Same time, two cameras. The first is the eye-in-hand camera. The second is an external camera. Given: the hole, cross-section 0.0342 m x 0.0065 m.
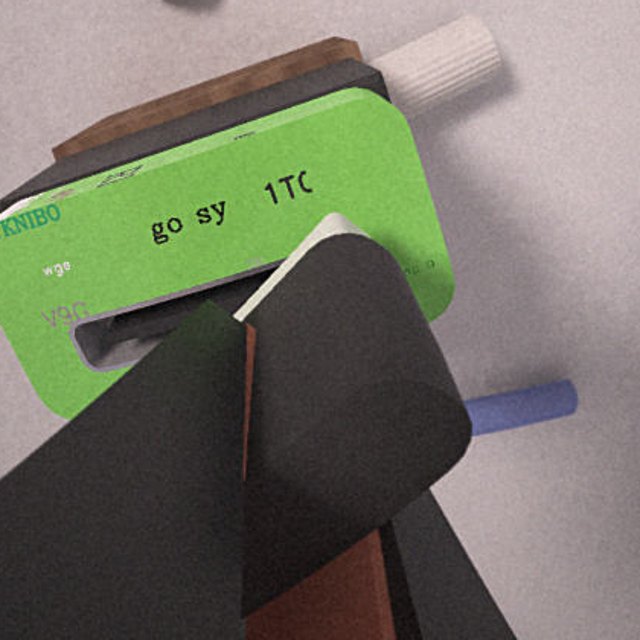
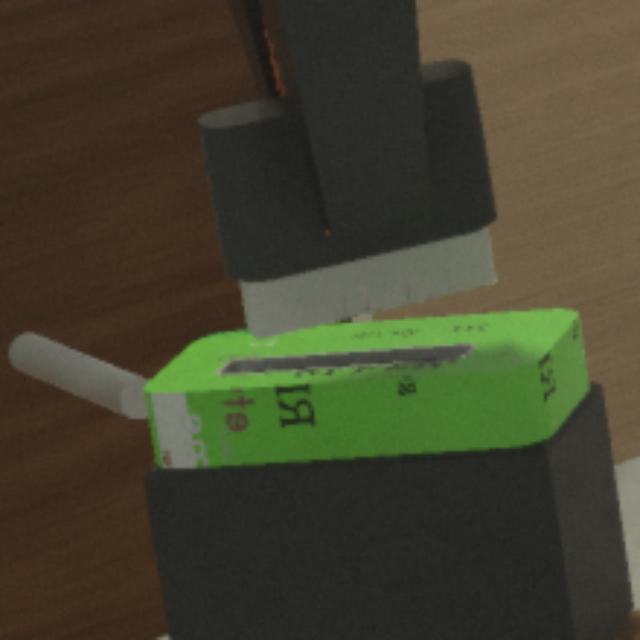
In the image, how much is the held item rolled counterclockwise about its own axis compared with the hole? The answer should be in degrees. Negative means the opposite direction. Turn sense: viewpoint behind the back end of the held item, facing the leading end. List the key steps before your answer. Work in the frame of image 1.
Across its leading end, its midline runs from (227, 321) to (269, 349)
Matched to the hole, that would run from (238, 314) to (257, 356)
So it's rolled about 31° counterclockwise
Final answer: 31

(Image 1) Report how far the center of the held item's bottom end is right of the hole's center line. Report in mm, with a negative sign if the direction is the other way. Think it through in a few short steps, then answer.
Leading end at (248, 335), hole at (208, 314)
Gap along the axis ≈ 7.3 mm
Pushed straight in, it lands at (250, 306)
Its miss has a component of 41.1 px right
Scale that way ≈ 8.58 px/mm
Offset = 41.1 / 8.58 = 4.8 mm
Final answer: 4.8

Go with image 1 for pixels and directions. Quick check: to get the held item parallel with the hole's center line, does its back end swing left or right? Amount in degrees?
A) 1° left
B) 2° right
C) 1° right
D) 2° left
D

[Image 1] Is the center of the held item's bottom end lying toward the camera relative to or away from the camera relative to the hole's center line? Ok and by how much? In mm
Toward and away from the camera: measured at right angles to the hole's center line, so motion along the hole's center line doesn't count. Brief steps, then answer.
Image 1: leading end at (248, 335), hole at (208, 314)
Image 2: leading end at (373, 306), hole at (346, 359)
Let g be the gap along the axis, d the offset away from image 1's camera, and s the offset to the right in image 1
s ≈ 4.8 mm
In image 1 it looks 1.3 mm out along the axis: 0.45 g + 0.89 d - 0.06 s = 1.3
In image 2 it looks 6.5 mm out along the axis: 0.97 g - 0.17 d - 0.19 s = 6.5
Solving: g = 7.3 mm, d = -1.9 mm
Final answer: 1.9 mm toward

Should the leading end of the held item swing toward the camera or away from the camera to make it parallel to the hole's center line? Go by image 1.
Away

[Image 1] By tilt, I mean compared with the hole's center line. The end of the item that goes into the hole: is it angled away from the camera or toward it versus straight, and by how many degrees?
Toward the camera, 3°
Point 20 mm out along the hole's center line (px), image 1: (187, 410)
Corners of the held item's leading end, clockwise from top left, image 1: (333, 206), (375, 239), (178, 437), (138, 412)
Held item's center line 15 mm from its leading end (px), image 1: (247, 425)
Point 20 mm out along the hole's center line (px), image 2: (323, 216)
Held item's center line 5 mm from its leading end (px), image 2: (367, 271)
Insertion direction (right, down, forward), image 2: [0.11, 0.96, 0.25]
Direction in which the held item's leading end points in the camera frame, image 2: [0.11, 0.94, 0.31]
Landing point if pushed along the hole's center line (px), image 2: (381, 358)

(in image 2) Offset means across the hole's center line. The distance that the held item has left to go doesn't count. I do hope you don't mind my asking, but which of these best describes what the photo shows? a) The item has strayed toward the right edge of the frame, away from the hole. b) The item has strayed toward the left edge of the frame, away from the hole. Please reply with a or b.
a

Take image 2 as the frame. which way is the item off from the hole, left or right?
right

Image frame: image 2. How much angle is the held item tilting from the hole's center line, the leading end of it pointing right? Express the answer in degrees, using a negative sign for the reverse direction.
1
